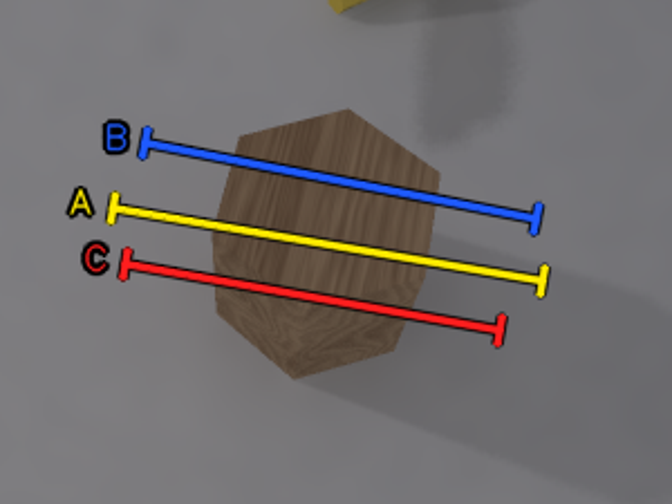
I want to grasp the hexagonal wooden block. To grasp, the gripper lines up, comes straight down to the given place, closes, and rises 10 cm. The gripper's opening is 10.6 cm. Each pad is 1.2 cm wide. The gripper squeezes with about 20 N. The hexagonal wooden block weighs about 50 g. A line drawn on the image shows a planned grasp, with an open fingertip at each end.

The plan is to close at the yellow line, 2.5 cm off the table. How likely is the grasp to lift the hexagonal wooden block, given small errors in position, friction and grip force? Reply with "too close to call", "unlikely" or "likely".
likely
